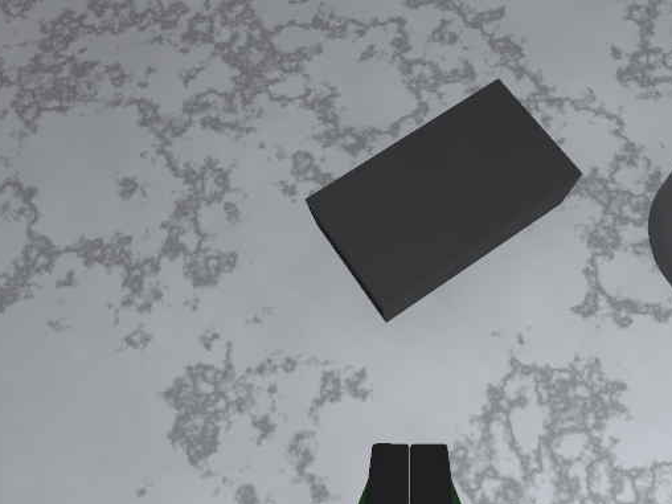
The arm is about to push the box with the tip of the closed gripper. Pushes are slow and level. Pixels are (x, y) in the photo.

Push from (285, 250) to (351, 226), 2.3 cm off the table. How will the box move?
It slides along with almost no turn.
